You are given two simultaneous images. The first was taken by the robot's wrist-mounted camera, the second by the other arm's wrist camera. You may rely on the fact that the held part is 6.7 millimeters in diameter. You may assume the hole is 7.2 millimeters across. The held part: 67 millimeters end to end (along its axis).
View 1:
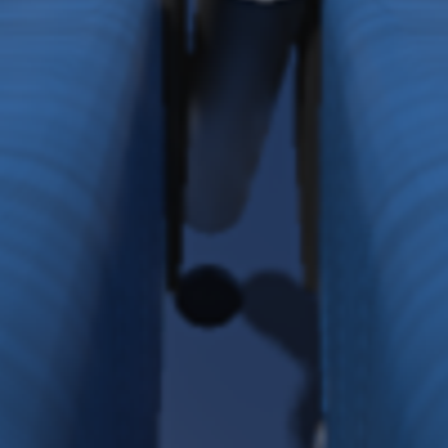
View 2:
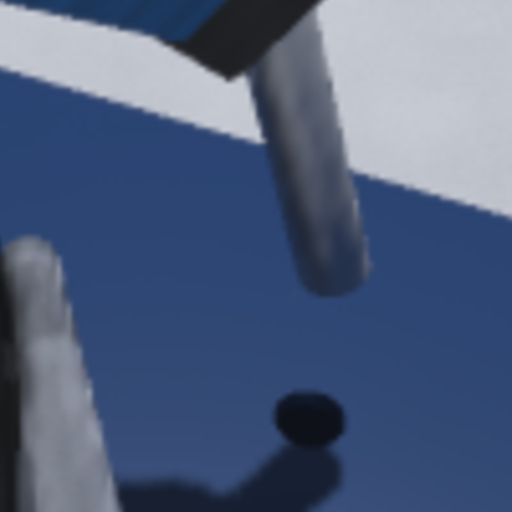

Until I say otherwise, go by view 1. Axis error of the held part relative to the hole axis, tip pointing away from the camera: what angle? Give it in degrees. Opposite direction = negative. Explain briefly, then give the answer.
If it were straight, the held part would be seen about 26° from end-on
It's seen about 13° from end-on
Its back end leans 26 - 13 = 13° nearer to the camera, so its tip points further from the camera
=> 13
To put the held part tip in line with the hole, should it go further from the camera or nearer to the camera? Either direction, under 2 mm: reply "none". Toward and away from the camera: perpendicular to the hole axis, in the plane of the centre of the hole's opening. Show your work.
View 1: tip at [209, 198], hole at [208, 296]
View 2: tip at [333, 268], hole at [309, 419]
Let g be the gap along the axis, d the offset away from view 1's camera, and s the offset to the right in view 1
s ≈ 0.0 mm
In view 1 it looks 8.9 mm out along the axis: 0.39 g + 0.92 d = 8.9
In view 2 it looks 13.9 mm out along the axis: 0.62 g + 0.11 d - 0.78 s = 13.9
Solving: g = 22.4 mm, d = 0.2 mm
=> none
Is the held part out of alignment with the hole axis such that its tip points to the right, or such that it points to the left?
left
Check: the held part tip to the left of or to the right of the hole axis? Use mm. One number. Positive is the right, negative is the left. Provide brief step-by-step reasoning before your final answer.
Tip at [209, 198], hole at [208, 296]
Gap along the axis ≈ 22.3 mm
Pushed straight in, it lands at [208, 295]
Its miss has a component of 0.0 px to the right
Scale that way ≈ 9.89 px/mm
Offset = 0.0 / 9.89 = 0.0 mm
=> 0.0
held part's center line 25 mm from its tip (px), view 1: [223, 129]
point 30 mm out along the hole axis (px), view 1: [210, 160]
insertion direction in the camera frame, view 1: [-0.02, 0.62, 0.79]
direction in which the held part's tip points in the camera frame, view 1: [-0.06, 0.41, 0.91]
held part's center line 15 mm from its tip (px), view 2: [308, 159]
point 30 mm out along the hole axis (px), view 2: [340, 211]
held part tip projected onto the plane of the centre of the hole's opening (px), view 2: [311, 419]
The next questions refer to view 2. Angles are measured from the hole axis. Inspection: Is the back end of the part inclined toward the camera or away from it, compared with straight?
The back end is inclined 4° toward the camera.
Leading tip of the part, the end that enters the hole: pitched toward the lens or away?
Away
